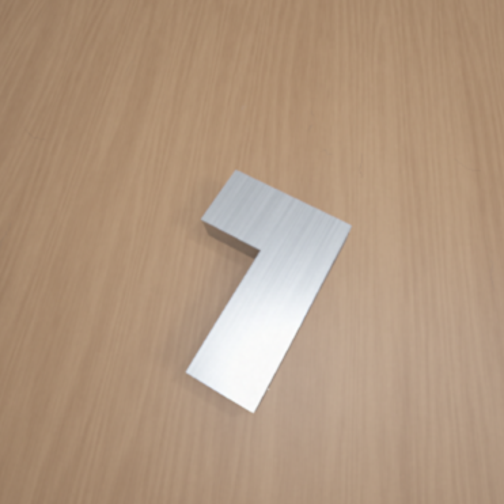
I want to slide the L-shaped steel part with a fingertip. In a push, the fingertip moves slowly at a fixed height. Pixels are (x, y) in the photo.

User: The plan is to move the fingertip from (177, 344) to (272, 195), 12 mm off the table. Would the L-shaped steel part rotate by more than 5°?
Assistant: Yes.
